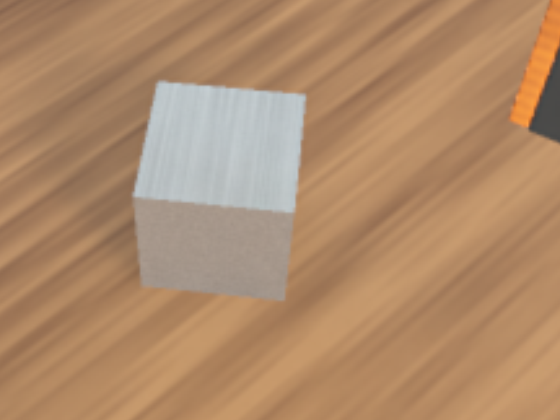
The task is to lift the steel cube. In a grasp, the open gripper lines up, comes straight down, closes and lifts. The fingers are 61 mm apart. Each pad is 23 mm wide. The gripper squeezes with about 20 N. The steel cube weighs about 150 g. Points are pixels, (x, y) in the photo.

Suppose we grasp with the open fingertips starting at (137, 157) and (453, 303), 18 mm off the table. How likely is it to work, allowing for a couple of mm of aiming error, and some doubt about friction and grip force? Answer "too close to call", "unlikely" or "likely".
too close to call
